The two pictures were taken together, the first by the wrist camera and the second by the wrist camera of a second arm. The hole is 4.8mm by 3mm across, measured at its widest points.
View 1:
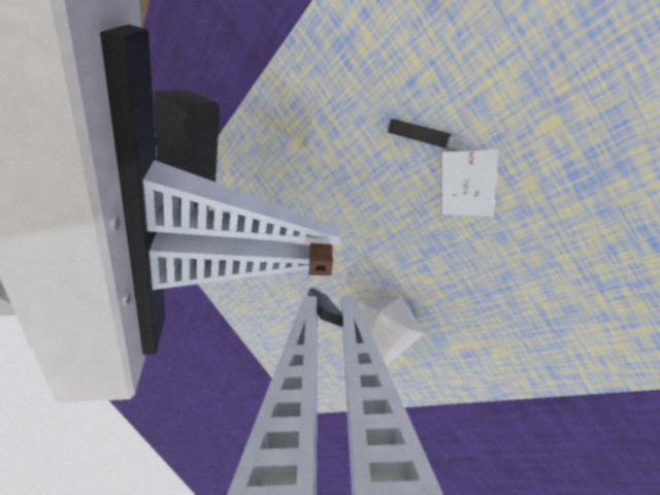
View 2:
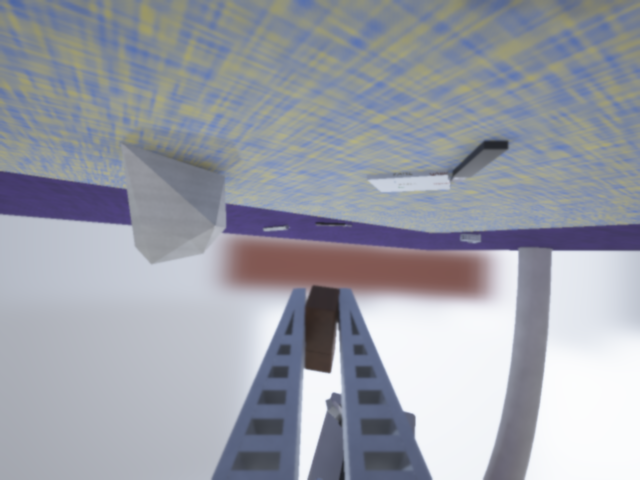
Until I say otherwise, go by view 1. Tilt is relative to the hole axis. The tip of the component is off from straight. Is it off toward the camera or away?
away
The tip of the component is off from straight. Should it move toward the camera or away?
toward
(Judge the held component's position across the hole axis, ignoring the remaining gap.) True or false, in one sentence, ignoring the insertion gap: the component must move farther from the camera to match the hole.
True, it must move farther from the camera.
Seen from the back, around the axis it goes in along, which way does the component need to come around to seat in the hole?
Counterclockwise
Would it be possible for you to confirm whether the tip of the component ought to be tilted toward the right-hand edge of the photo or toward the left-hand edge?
It ought to be tilted toward the right-hand edge.
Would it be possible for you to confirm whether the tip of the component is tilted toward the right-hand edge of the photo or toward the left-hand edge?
It is tilted toward the left-hand edge.
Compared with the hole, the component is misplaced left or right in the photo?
Left
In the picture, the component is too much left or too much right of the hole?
Too much left
